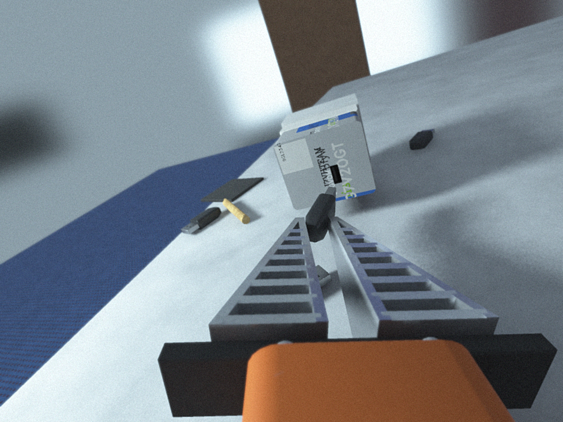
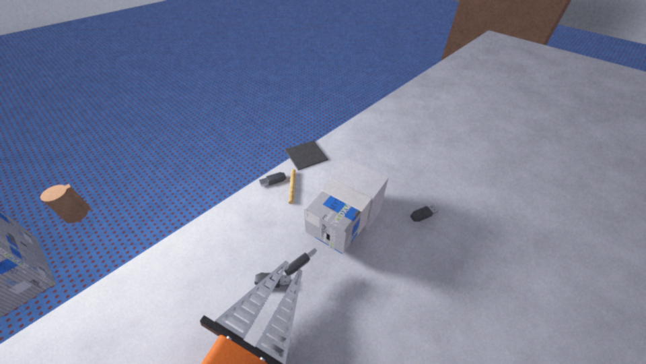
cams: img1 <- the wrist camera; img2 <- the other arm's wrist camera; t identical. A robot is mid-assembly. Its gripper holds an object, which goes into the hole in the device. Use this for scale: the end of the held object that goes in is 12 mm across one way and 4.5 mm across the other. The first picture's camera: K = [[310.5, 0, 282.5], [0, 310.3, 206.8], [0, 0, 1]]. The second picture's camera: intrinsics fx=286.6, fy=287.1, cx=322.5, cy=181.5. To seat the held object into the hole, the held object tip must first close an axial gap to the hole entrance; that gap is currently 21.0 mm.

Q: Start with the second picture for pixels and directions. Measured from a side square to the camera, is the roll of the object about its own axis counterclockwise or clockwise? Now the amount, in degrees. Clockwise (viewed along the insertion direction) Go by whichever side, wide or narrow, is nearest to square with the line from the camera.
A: Can't tell exactly from this view: probably between 5° clockwise and 39° counterclockwise. A closer look or another angle would help.
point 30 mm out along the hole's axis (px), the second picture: (313,256)
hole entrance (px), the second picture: (328,237)
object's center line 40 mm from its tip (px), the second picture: (286,272)
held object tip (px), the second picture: (315,250)

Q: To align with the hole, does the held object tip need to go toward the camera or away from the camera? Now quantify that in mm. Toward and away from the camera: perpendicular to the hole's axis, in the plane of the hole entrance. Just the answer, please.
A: toward, 5.7 mm
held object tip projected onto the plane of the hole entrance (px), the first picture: (332,182)

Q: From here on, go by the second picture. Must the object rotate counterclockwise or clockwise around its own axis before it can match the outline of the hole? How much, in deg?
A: counterclockwise, 17°

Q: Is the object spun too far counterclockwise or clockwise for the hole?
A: Clockwise

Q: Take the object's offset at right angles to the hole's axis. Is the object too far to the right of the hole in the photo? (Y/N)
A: N

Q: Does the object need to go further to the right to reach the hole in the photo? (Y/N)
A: Y
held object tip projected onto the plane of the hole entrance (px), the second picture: (325,237)
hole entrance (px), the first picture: (336,174)
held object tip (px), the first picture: (332,195)
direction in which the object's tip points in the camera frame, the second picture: [0.75, -0.47, 0.46]
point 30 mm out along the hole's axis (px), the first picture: (336,193)
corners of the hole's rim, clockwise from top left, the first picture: (329,166), (337,164), (342,182), (334,184)
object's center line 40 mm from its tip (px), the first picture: (311,233)

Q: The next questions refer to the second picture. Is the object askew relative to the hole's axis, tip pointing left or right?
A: right

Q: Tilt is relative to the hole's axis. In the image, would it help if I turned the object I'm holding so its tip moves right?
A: No
